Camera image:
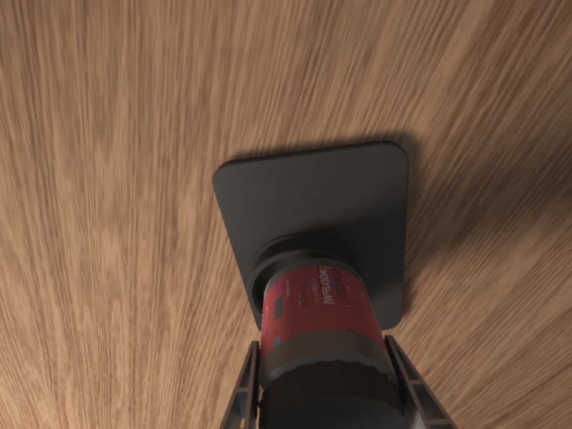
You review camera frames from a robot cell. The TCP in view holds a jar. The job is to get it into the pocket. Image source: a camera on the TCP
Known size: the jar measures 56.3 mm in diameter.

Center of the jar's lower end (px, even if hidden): (314, 295)
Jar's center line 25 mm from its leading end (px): (319, 332)
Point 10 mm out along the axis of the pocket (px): (305, 310)
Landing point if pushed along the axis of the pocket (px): (314, 292)
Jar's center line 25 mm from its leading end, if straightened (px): (315, 333)
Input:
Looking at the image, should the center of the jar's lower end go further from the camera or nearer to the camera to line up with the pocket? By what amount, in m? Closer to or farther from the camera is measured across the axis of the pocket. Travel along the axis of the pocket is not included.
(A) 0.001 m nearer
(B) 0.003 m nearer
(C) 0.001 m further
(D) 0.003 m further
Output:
D
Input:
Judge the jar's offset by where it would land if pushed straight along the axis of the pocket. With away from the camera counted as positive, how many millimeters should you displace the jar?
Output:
3 mm
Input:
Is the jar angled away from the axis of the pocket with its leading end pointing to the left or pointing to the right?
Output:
Left
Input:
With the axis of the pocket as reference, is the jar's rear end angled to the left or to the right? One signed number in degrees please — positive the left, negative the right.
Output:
-4
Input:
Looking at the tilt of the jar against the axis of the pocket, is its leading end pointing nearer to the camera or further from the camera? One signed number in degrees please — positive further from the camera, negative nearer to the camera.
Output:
+1
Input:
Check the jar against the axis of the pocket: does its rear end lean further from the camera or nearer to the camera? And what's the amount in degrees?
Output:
1° nearer
